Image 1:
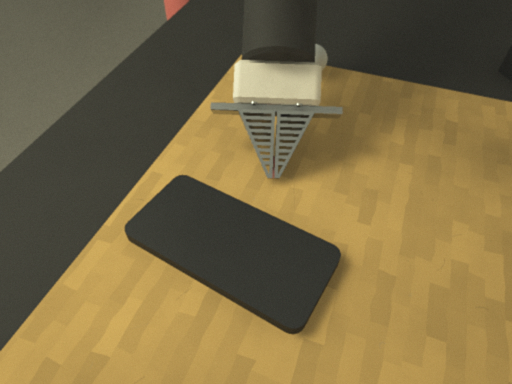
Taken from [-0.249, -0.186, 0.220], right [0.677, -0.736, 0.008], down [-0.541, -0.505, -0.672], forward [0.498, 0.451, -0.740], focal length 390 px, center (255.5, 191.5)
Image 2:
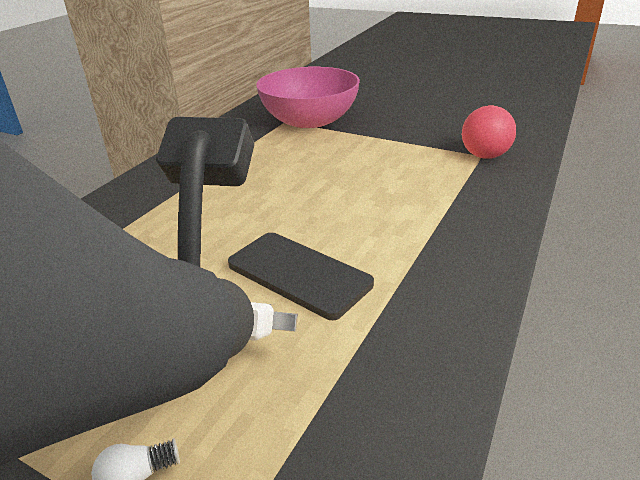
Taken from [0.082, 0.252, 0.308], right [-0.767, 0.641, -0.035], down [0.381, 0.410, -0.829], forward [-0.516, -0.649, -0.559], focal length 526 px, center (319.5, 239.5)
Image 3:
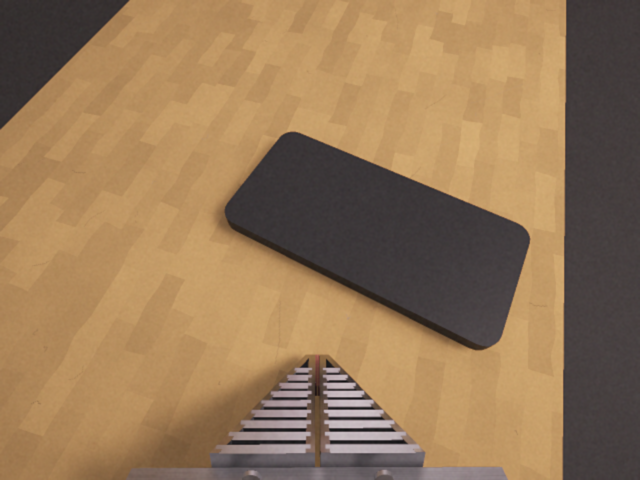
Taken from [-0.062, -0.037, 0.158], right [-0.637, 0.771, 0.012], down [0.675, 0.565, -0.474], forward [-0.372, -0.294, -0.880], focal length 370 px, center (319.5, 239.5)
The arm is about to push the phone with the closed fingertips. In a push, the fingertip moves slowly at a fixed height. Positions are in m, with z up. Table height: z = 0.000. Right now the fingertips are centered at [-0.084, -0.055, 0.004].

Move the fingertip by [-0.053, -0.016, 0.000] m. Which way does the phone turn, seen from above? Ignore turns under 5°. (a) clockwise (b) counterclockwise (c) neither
c
